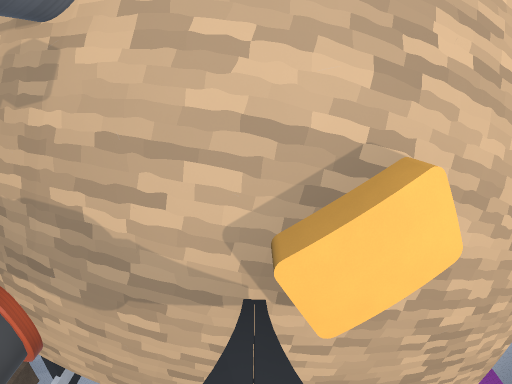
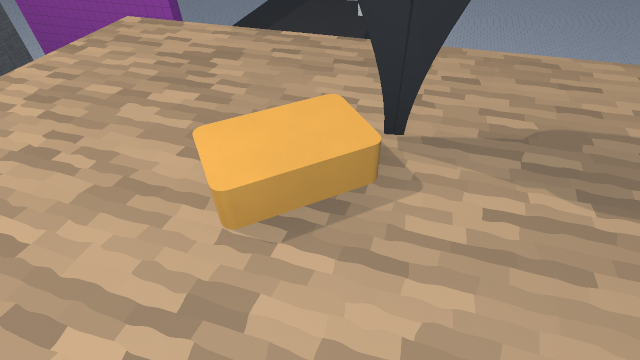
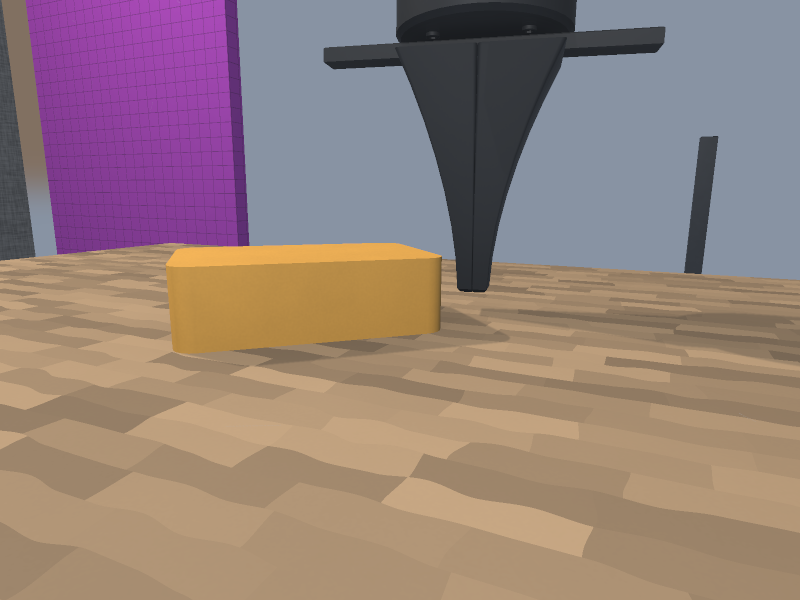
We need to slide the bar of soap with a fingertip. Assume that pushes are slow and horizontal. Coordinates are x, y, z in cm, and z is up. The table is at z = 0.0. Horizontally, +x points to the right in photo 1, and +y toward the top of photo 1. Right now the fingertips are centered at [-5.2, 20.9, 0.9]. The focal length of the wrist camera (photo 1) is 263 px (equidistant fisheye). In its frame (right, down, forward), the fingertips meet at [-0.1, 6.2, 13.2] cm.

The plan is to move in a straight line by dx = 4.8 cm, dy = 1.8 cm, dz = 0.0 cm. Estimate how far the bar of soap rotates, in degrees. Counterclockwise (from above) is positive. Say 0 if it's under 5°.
8

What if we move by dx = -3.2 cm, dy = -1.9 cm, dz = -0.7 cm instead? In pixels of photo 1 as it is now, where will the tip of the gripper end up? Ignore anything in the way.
[202, 321]
